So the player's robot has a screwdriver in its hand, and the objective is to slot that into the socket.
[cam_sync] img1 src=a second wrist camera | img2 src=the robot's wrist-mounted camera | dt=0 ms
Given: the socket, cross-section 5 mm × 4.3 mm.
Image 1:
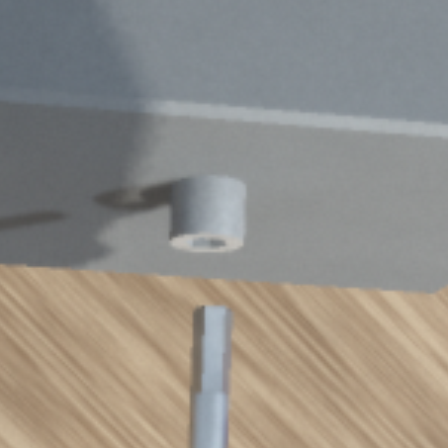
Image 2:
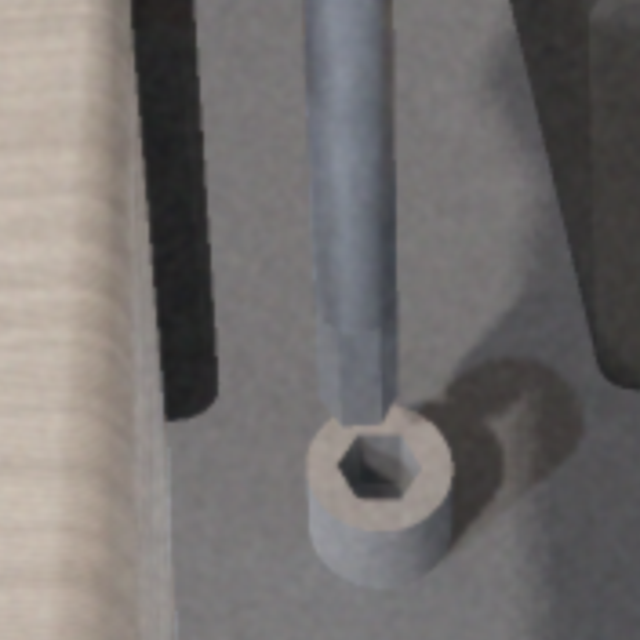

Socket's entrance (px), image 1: (206, 243)
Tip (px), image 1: (213, 308)
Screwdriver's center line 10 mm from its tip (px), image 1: (209, 395)
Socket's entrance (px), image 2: (379, 466)
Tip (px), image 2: (358, 398)
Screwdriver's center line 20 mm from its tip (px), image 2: (352, 190)
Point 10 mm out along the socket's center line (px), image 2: (377, 372)
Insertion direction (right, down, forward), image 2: [0.08, 0.71, 0.70]
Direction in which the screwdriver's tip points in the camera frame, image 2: [0.08, 0.71, 0.70]
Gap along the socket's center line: 7.4 mm
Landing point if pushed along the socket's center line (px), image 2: (360, 467)
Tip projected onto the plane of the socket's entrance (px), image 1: (215, 243)

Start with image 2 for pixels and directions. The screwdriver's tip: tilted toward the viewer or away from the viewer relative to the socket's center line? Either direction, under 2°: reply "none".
none

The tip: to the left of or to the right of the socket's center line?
Left

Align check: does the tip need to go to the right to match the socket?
Yes

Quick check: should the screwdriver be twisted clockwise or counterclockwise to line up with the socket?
clockwise

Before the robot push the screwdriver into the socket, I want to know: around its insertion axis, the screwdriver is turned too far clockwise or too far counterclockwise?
Too far counterclockwise

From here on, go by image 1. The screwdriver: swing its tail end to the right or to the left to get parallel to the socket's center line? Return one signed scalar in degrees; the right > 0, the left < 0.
0

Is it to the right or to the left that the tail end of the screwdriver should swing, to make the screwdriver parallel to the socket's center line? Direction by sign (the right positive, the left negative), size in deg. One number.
0
